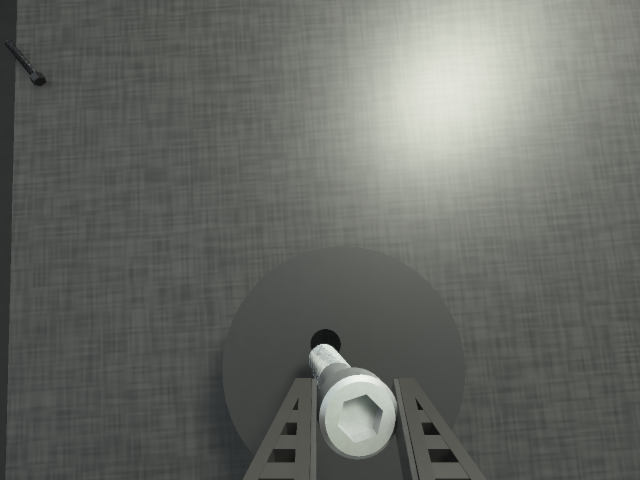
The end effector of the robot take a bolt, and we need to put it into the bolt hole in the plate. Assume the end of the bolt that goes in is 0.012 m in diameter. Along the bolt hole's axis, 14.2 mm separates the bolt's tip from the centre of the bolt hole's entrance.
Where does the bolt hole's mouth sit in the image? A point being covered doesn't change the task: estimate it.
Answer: (325, 344)
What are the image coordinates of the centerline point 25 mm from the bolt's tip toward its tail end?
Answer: (334, 376)
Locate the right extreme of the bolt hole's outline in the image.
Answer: (340, 344)
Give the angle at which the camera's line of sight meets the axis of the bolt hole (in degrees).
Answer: 9
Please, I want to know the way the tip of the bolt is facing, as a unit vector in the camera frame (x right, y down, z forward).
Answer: [-0.13, 0.09, 0.99]
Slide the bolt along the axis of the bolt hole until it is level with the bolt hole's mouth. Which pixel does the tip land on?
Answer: (323, 352)
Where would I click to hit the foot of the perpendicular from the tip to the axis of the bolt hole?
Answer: (326, 350)
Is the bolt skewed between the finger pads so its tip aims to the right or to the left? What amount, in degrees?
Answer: 7 degrees left
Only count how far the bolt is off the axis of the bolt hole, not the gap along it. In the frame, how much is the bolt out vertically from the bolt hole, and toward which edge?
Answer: 3.4 mm, toward the bottom edge
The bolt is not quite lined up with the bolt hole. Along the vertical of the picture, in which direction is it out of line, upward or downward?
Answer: Downward
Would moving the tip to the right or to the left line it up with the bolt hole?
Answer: right
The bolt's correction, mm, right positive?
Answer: 1.0 mm
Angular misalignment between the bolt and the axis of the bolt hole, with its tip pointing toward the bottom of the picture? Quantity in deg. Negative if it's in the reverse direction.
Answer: -1
